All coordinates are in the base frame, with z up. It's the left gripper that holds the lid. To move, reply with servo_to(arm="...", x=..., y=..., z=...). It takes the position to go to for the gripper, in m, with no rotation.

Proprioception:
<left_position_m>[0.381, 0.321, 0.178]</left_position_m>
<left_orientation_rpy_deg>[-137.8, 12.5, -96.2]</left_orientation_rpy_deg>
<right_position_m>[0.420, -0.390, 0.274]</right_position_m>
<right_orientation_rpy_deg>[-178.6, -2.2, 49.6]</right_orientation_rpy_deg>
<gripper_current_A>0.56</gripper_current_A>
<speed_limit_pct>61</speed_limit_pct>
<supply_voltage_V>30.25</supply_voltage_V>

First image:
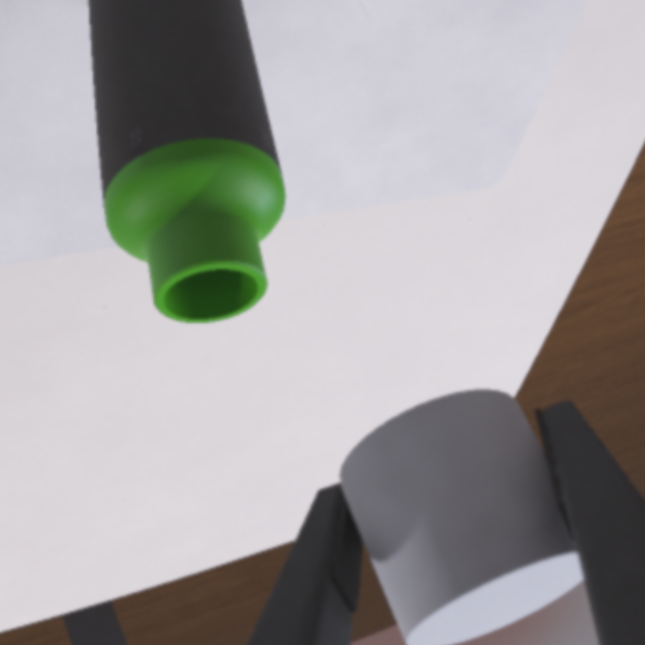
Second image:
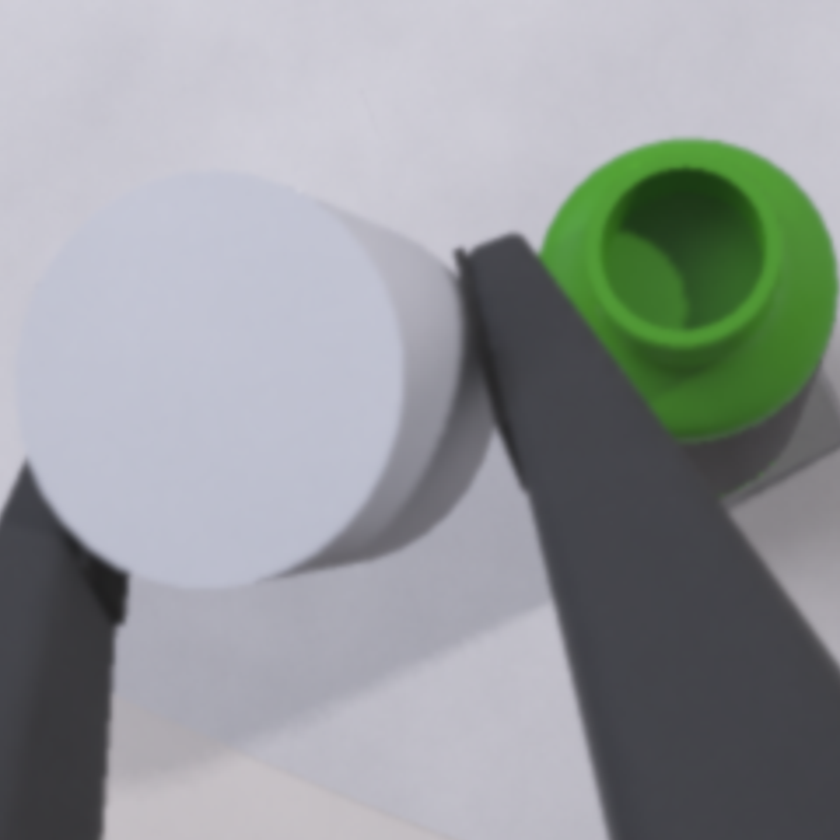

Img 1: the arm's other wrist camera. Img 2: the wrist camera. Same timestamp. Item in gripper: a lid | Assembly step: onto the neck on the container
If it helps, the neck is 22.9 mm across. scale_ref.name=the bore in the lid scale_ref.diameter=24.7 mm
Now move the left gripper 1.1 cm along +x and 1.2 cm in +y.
servo_to(arm="left", x=0.392, y=0.333, z=0.178)
